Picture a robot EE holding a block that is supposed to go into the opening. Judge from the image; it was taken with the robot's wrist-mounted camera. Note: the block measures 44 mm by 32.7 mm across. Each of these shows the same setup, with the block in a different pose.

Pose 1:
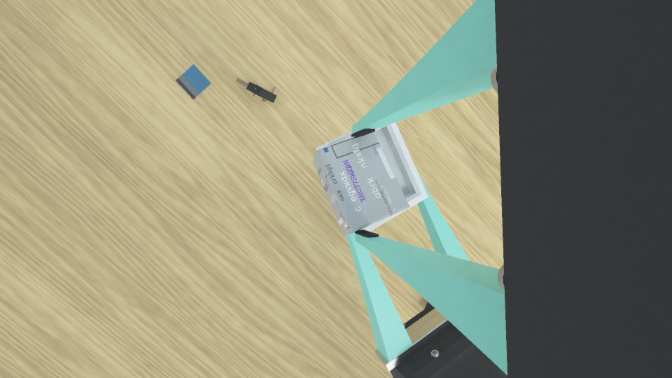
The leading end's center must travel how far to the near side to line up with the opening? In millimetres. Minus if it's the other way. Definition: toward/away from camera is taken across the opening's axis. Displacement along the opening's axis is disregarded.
-20

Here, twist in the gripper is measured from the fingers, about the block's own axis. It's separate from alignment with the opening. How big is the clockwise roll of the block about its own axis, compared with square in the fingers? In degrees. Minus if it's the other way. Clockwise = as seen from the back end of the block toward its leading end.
-19

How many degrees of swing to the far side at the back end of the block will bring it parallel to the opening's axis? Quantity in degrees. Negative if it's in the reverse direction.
7

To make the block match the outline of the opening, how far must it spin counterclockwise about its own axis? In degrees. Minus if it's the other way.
6

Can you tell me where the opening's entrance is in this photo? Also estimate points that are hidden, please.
(380, 171)

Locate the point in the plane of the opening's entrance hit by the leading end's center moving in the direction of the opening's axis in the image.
(349, 188)

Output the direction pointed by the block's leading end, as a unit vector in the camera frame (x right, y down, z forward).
[-0.17, 0.26, 0.95]

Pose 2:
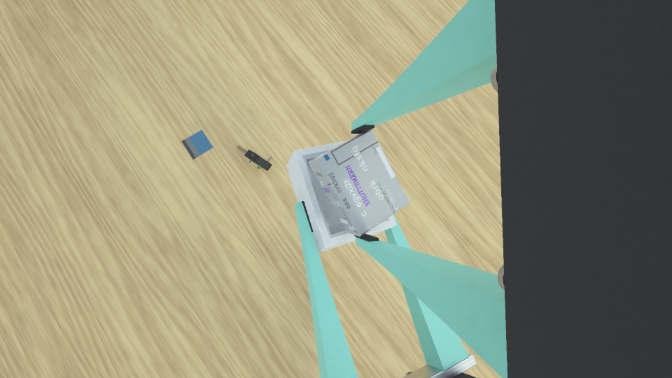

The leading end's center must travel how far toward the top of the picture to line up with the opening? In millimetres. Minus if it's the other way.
0

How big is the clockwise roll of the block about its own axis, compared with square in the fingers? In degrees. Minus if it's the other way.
-28

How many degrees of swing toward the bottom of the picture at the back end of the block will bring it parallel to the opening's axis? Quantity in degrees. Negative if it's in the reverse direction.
-19

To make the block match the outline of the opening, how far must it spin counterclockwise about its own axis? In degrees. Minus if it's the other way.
-17

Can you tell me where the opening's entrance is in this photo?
(346, 188)

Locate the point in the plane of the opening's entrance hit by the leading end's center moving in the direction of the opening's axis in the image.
(346, 187)

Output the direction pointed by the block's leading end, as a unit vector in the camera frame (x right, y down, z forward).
[-0.31, 0.01, 0.95]

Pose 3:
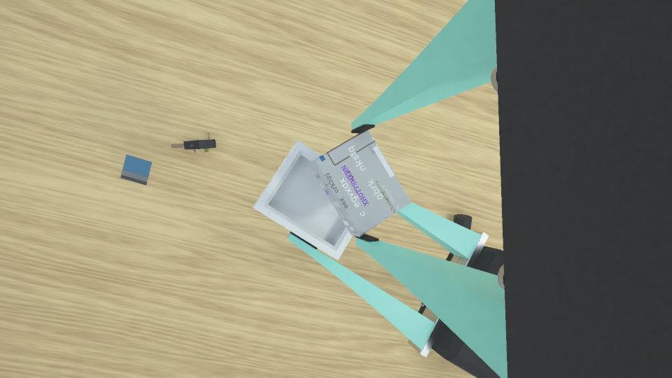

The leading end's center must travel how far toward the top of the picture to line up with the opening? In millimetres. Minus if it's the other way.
-9

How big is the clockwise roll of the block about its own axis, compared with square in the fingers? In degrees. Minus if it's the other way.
-29

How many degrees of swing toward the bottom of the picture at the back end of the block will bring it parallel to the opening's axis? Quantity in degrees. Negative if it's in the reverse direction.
2

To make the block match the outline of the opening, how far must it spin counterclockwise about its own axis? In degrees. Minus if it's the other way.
26

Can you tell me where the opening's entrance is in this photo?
(318, 200)

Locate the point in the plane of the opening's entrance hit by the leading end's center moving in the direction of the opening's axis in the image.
(347, 185)

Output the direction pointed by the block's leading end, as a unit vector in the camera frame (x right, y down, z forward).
[-0.18, 0.08, 0.98]
